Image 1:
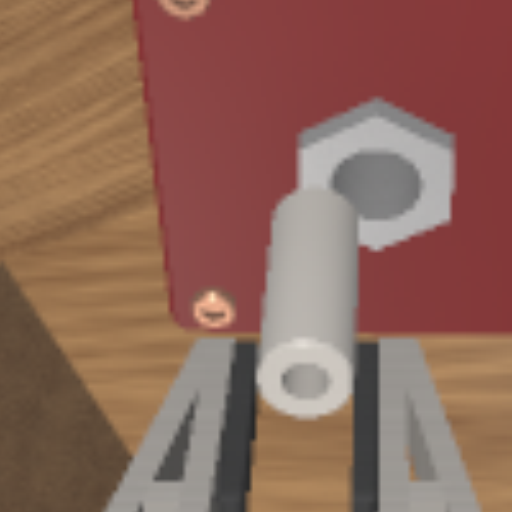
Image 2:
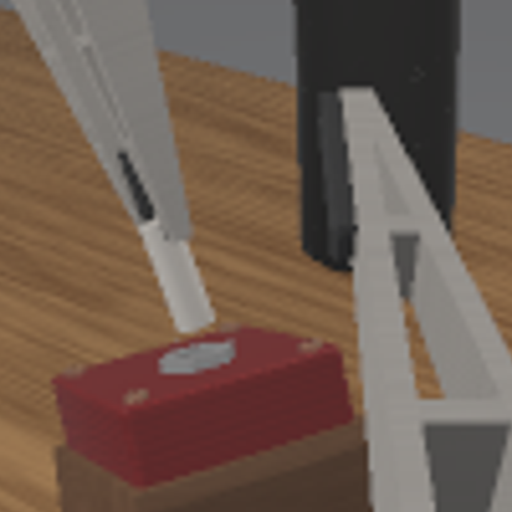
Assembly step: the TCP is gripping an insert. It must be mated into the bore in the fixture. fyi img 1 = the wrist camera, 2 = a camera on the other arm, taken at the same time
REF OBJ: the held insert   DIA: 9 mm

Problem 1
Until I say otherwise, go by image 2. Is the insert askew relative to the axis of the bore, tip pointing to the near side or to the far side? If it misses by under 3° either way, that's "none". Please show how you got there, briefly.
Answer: If it were straight, the insert would be seen about 80° from end-on
It's seen about 78° from end-on
Its tail end leans 80 - 78 = 2° to the near side, so its tip points to the far side
Final answer: none
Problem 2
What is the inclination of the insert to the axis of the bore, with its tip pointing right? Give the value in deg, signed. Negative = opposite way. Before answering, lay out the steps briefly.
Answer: Tip at (197, 325)
20 mm back along its center line: (166, 245)
If it were straight, that would be at (178, 241)
The difference has a component of 12.7 px left
At about 4.38 px/mm, that's 12.7 / 4.38 = 2.9 mm
Its tail end leans asin(2.9 / 20) = 8° that way, so its tip points right
Final answer: 8
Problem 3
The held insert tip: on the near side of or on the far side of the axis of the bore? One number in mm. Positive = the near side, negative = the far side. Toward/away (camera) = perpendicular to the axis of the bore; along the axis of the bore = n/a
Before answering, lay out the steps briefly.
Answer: Image 2: tip at (197, 325), bore at (196, 351)
Image 1: tip at (316, 224), bore at (376, 185)
Let g be the gap along the axis, d the offset away from image 2's camera, and s the offset to the right in image 2
s ≈ 1.4 mm
In image 2 it looks 5.9 mm out along the axis: 0.98 g + 0.19 d = 5.9
In image 1 it looks -6.2 mm across the axis (right is positive): 0.94 d - 0.33 s = -6.2
Solving: g = 7.2 mm, d = -6.1 mm
Final answer: 6.1
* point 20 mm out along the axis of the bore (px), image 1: (373, 317)
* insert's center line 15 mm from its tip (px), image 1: (310, 309)
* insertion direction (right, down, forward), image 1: [0.01, -0.75, 0.67]
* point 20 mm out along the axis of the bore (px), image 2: (178, 269)
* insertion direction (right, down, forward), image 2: [0.21, 0.98, 0.05]
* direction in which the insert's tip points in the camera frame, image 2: [0.34, 0.93, 0.10]
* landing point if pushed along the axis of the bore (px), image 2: (203, 355)
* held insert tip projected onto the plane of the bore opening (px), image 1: (318, 180)
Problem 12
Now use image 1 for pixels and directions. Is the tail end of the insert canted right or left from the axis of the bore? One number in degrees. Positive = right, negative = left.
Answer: 0
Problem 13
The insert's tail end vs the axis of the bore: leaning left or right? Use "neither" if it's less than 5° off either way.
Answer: neither
